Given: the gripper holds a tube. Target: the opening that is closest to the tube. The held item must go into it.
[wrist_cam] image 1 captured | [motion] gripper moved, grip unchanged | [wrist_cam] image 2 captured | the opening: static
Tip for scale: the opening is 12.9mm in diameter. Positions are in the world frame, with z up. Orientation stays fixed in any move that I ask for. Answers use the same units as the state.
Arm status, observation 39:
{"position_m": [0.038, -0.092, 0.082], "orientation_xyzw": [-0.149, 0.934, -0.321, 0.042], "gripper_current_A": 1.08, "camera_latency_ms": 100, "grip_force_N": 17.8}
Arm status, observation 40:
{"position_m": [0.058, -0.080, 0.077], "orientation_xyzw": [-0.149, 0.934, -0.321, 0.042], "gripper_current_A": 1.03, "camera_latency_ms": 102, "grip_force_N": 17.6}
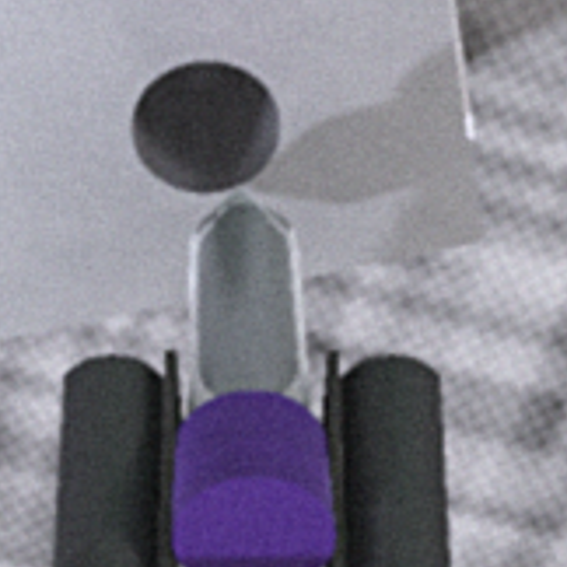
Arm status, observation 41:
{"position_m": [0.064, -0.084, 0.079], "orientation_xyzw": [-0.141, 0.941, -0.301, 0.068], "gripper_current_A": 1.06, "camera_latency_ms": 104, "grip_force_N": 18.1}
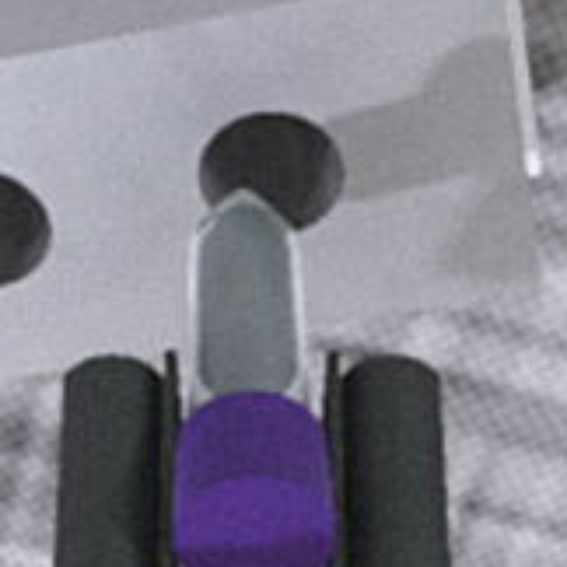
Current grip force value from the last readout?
18.1 N

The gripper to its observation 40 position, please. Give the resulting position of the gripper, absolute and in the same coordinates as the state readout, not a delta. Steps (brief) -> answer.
Now at [0.064, -0.084, 0.079]
Move by [-0.006, 0.004, -0.002]
x: 0.064 - 0.006 = 0.058
y: -0.084 + 0.004 = -0.080
z: 0.079 - 0.002 = 0.077
So: [0.058, -0.080, 0.077]
